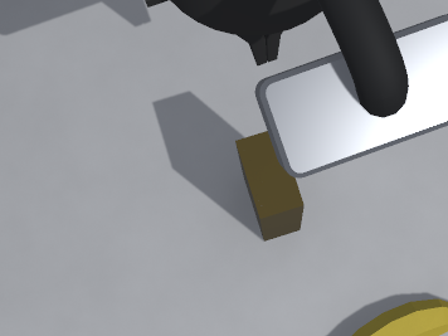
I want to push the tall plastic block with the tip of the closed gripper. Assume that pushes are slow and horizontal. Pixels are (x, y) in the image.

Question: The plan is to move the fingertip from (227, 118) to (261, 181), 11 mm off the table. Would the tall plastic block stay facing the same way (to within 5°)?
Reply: Yes

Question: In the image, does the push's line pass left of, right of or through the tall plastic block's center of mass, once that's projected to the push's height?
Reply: Through it

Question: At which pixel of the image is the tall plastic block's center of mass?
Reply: (270, 189)

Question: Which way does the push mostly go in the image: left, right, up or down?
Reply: down
